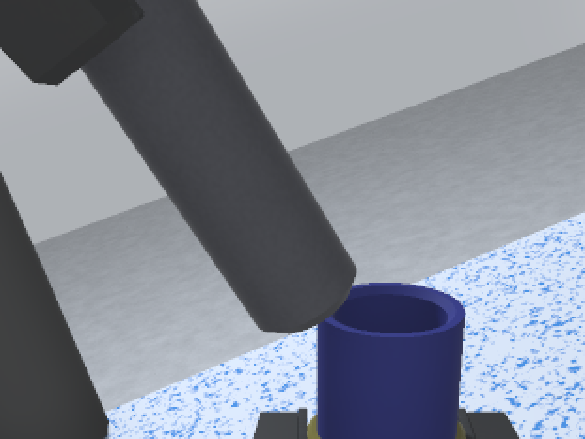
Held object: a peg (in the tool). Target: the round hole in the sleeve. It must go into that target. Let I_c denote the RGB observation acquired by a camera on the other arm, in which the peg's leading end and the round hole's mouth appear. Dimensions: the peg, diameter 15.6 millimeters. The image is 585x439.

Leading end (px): (312, 305)
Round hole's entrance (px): (390, 307)
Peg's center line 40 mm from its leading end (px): (145, 45)
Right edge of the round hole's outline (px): (448, 308)
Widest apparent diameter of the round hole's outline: 115 px
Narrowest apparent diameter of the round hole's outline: 43 px
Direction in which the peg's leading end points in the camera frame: [0.49, 0.76, 0.42]
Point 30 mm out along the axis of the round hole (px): (397, 105)
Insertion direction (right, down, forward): [0.00, 0.93, 0.38]
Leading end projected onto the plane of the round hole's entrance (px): (312, 339)
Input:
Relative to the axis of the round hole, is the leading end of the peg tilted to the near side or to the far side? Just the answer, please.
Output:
Far side
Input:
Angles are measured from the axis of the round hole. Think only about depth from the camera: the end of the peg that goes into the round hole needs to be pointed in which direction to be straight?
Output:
Toward the camera
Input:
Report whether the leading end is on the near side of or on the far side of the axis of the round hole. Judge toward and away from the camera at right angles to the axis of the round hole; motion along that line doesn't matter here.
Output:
Near side
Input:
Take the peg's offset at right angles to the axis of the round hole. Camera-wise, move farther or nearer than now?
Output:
Farther
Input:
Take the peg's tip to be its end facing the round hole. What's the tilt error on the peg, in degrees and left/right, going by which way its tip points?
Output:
29° right
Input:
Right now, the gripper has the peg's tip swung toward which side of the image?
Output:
Right
